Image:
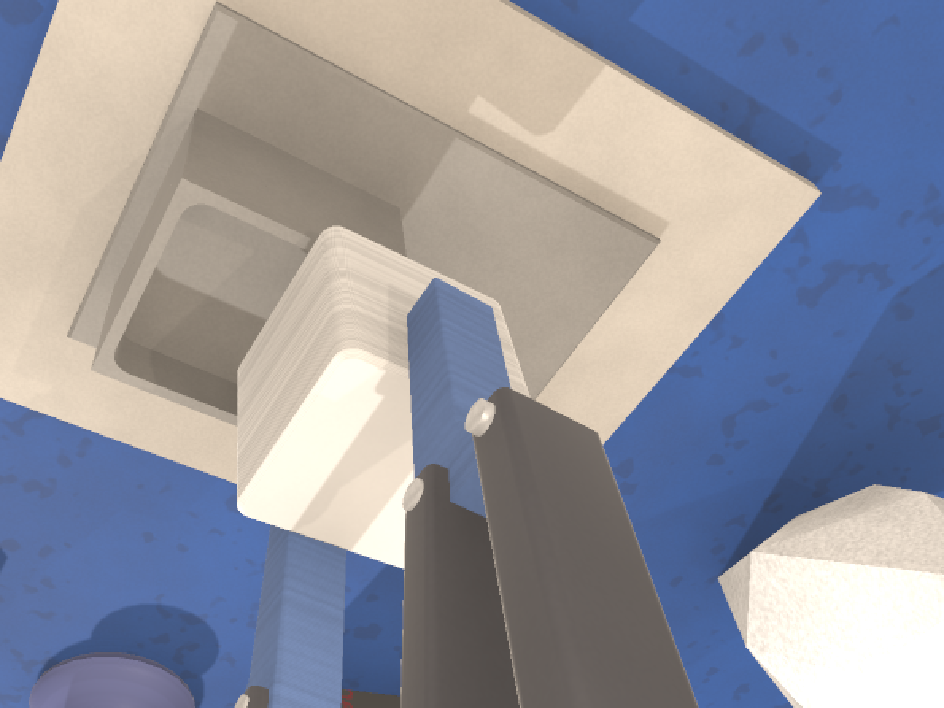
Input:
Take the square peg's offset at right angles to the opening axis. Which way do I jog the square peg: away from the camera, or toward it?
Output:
toward
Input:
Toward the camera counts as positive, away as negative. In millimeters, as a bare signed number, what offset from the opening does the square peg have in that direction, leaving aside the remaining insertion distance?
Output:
-0.7
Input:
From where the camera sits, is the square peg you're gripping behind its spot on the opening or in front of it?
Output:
Behind
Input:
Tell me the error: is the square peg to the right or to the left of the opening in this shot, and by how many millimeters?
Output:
To the right, 24.6 millimeters
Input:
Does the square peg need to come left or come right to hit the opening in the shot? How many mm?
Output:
Left, 24.6 mm
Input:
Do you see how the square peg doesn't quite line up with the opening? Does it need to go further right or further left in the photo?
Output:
It needs to go further left.
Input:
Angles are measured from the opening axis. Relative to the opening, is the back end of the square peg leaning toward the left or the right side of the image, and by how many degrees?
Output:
Toward the right side, 3 degrees
